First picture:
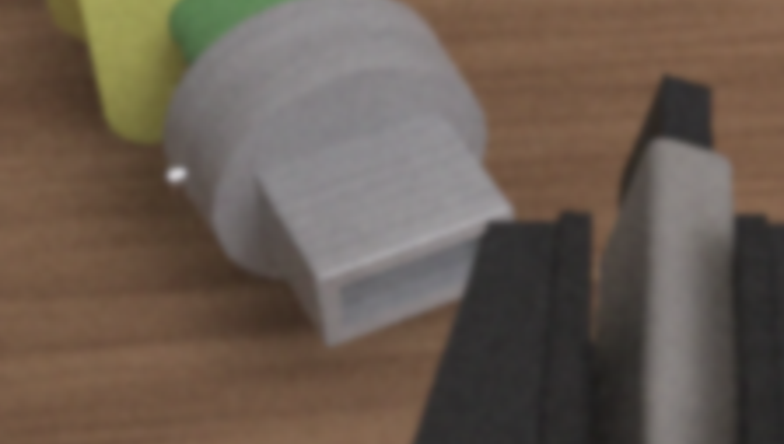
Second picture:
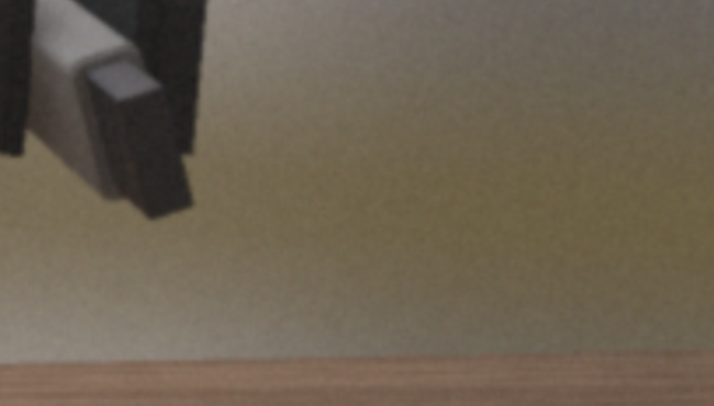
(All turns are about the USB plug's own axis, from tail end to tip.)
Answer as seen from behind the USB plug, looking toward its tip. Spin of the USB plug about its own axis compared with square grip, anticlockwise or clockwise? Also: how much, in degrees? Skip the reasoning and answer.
Clockwise, 19°

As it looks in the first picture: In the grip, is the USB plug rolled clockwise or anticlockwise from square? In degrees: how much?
Clockwise, 19°
